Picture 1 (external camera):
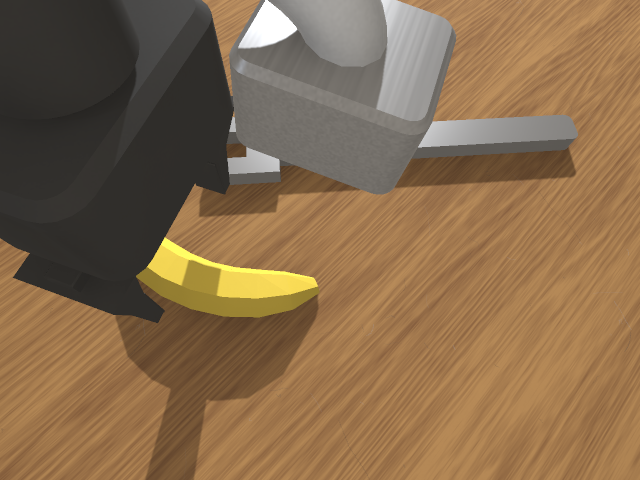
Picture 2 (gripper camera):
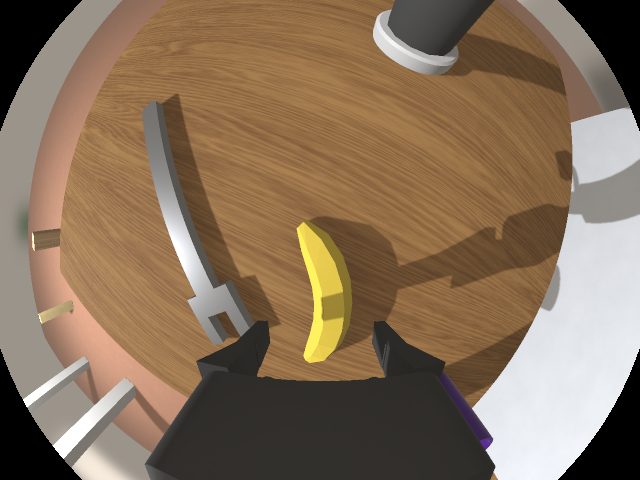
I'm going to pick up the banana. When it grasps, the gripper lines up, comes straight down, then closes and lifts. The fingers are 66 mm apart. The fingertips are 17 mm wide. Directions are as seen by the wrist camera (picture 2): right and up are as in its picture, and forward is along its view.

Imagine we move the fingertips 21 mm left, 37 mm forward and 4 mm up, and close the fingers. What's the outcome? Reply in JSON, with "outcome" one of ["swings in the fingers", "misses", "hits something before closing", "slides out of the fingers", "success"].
{"outcome": "hits something before closing"}

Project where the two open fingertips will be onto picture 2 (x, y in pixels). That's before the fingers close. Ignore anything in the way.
(254, 306) and (335, 308)

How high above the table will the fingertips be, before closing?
6 mm

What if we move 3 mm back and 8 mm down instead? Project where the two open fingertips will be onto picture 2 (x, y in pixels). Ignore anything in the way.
(268, 345) and (372, 345)

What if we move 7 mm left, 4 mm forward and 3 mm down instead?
(260, 332) and (360, 334)

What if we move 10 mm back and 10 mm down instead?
(266, 351) and (375, 352)

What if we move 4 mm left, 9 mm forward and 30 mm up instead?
(264, 283) and (366, 283)
